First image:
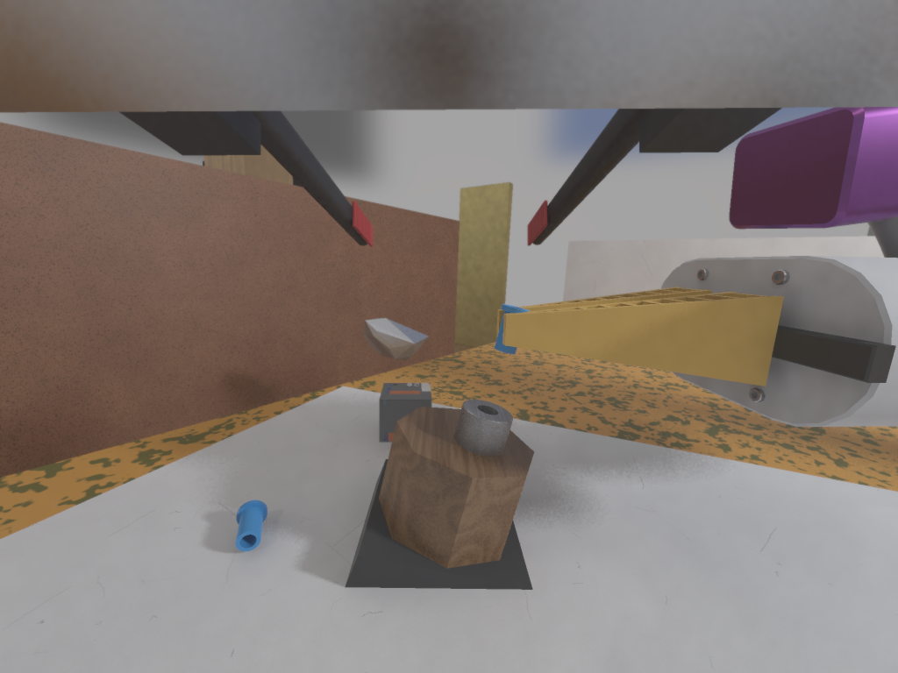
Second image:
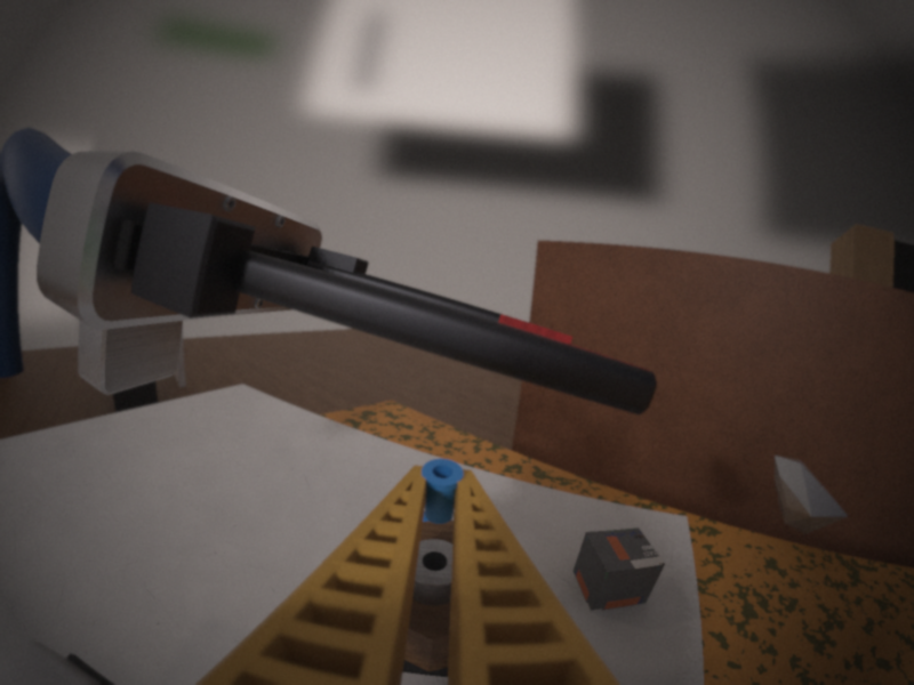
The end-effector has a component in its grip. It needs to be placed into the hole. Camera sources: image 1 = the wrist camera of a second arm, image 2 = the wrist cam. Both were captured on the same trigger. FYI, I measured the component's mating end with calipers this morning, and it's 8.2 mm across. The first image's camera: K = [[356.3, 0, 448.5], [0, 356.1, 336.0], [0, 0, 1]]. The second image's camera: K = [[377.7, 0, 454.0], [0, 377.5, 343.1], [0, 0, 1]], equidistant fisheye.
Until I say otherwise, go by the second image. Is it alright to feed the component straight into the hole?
Yes. It's lined up and straight, so guide it straight in.
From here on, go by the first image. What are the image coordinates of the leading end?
(504,350)
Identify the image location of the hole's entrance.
(488,409)
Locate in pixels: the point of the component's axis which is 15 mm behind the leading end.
(515,312)
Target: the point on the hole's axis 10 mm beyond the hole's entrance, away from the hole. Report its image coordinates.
(494,386)
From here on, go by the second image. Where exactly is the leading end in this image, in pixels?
(438,513)
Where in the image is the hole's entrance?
(434,561)
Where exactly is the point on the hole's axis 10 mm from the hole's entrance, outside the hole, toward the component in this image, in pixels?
(436,543)
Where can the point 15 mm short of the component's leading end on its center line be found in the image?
(442,476)
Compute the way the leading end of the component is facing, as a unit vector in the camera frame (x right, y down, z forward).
[-0.08, 0.93, 0.36]
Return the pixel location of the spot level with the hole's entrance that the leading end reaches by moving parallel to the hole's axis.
(434,561)
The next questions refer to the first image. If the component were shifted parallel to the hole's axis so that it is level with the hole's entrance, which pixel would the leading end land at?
(488,409)
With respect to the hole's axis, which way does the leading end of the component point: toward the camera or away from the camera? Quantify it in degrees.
0.0°
